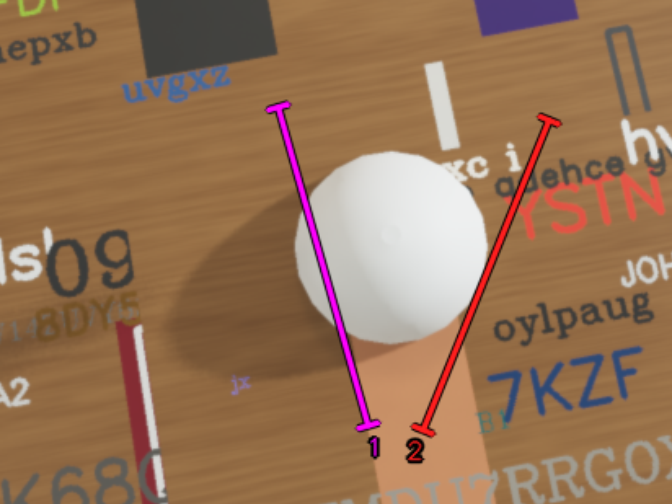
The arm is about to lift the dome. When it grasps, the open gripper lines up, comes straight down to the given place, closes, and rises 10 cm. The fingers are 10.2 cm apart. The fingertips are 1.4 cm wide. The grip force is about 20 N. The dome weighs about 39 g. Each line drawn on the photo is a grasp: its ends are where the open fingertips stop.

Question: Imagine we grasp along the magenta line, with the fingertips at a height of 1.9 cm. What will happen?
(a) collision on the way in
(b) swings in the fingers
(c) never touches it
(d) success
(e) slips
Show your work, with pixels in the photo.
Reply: Open fingertips: (278, 107) and (368, 425)
Way in: clear.
The fingers overlap it by 0.8 cm from their tips.
They meet a corner or a slope.
That's too steep for friction to hold.
Answer: e
